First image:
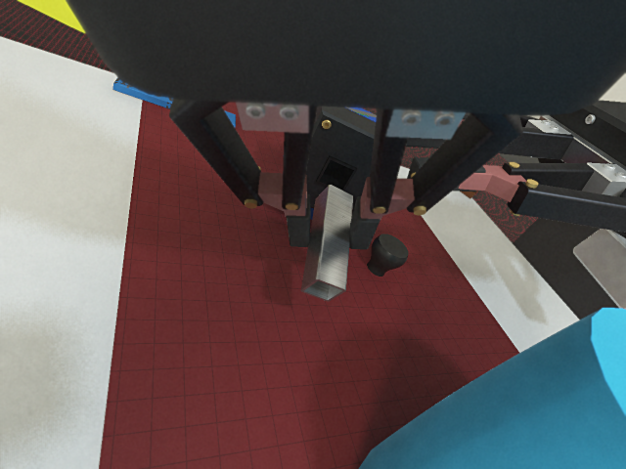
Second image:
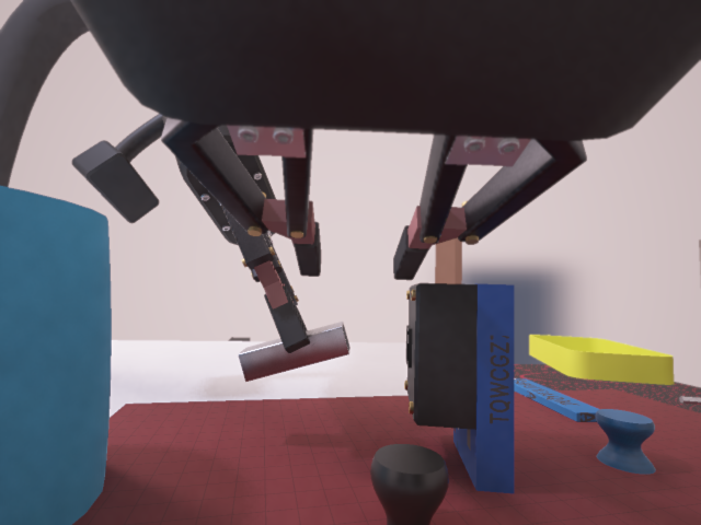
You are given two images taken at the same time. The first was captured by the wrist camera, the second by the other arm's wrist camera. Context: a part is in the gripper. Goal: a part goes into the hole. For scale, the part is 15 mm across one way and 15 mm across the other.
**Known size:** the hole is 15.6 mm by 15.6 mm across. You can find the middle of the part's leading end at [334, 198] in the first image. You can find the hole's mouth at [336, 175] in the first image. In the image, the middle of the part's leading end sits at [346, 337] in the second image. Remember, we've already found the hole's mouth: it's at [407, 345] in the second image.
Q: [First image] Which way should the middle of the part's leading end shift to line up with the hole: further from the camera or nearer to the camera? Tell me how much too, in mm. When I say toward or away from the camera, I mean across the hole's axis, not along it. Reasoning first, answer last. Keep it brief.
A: The first image: leading end at [334, 198], hole at [336, 175]
The second image: leading end at [346, 337], hole at [407, 345]
Let g be the gap along the axis, d the offset away from the first image's camera, and s the offset to the right in the first image
s ≈ -1.8 mm
In the first image it looks 11.5 mm out along the axis: 0.47 g + 0.88 d + 0.01 s = 11.5
In the second image it looks 31.2 mm out along the axis: 1.0 g - 0.02 d - 0.06 s = 31.2
Solving: g = 31.0 mm, d = -3.5 mm
Answer: 3.5 mm further
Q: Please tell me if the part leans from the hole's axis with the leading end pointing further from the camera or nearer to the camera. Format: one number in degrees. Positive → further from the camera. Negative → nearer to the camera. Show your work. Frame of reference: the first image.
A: If it were straight, the part would be seen about 32° from end-on
It's seen about 48° from end-on
Its back end leans 48 - 32 = 16° further from the camera, so its leading end points nearer to the camera
Answer: -16
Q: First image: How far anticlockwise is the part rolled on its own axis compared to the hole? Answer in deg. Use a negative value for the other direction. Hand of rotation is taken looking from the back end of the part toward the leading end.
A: -7
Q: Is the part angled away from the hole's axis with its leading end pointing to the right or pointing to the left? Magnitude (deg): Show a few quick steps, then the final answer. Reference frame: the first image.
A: Leading end at [334, 198]
50 mm back along its center line: [324, 281]
If it were straight, that would be at [336, 261]
The difference has a component of 14.0 px to the left
At about 2.34 px/mm, that's 14.0 / 2.34 = 6.0 mm
Its back end leans asin(6.0 / 50) = 7° that way, so its leading end points to the right
Answer: 7 degrees right
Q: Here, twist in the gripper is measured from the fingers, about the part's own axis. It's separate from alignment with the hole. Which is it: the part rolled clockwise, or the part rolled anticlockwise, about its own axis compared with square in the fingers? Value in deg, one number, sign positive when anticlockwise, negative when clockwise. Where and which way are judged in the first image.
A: -29
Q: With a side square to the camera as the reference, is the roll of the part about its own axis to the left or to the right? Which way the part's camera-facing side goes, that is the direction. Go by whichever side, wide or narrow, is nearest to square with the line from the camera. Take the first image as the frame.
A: right
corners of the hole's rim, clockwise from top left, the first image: [330, 159], [354, 170], [341, 190], [319, 181]
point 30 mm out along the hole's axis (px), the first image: [337, 202]
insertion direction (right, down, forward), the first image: [0.01, -0.61, 0.80]
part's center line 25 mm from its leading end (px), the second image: [299, 349]
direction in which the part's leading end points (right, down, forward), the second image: [0.96, -0.27, -0.05]
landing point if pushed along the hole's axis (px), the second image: [406, 340]
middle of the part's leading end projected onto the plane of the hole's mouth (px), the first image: [333, 170]
